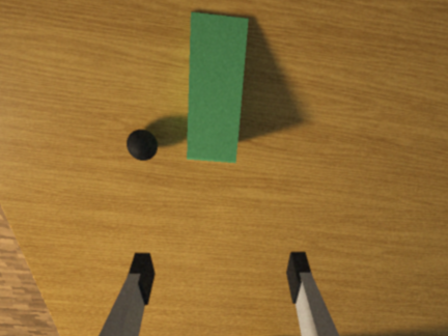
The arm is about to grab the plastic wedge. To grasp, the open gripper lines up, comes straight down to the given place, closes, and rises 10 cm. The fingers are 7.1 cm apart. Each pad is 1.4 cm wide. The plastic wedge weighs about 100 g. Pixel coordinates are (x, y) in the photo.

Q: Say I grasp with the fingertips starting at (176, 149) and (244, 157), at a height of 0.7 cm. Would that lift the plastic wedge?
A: No
